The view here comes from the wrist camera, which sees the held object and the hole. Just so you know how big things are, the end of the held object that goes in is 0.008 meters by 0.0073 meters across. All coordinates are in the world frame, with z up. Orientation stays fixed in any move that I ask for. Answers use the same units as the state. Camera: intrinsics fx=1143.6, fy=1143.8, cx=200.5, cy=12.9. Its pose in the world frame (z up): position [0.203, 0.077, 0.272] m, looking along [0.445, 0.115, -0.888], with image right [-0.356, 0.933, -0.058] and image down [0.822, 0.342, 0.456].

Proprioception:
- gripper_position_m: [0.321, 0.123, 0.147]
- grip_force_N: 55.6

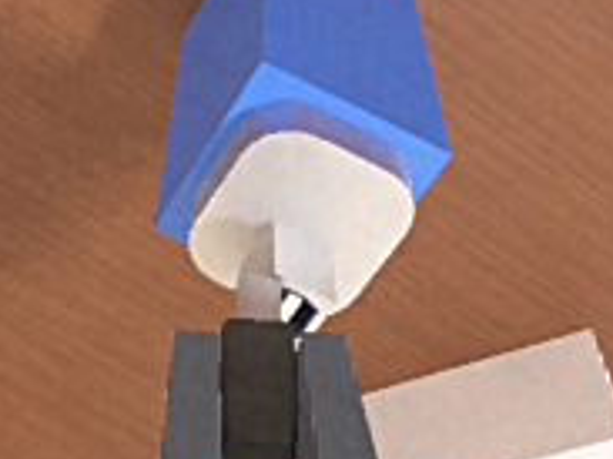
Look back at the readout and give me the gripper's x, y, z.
[0.321, 0.123, 0.147]
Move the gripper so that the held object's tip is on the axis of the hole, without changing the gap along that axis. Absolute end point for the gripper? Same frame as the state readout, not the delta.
[0.324, 0.129, 0.147]
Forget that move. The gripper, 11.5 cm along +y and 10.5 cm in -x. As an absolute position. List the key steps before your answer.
Now at [0.321, 0.123, 0.147]
Move by [-0.105, 0.115, 0.000]
x: 0.321 - 0.105 = 0.216
y: 0.123 + 0.115 = 0.238
z: 0.147 + 0.000 = 0.147
Final answer: [0.216, 0.238, 0.147]
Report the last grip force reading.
55.6 N
